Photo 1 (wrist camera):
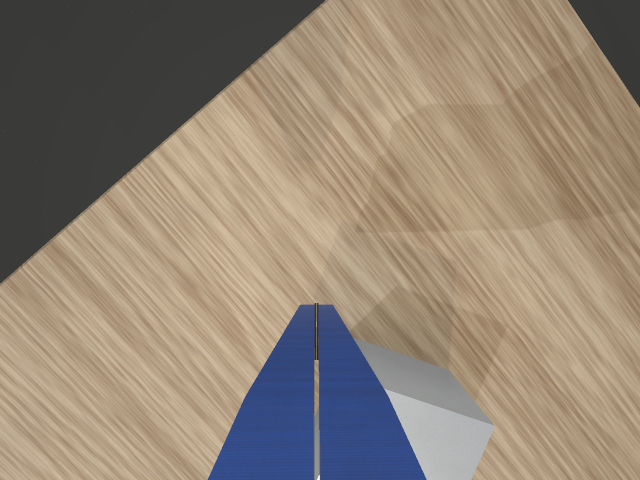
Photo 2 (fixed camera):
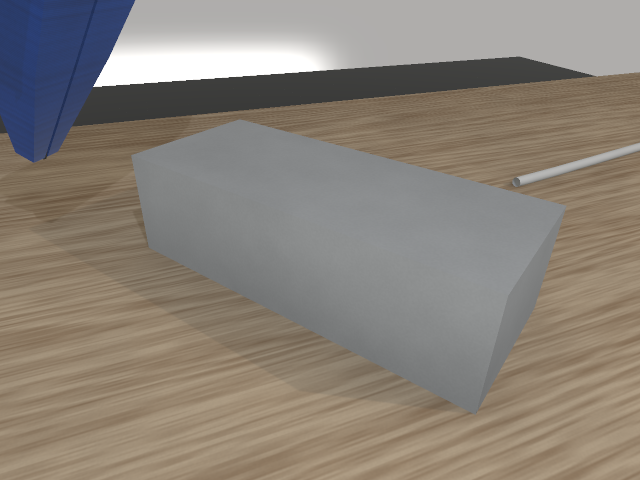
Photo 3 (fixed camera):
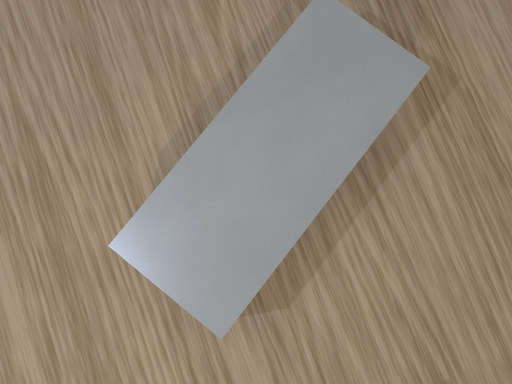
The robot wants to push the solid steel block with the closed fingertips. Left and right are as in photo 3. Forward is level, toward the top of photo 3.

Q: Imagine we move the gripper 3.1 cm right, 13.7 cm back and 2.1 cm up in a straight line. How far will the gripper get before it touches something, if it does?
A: All the way
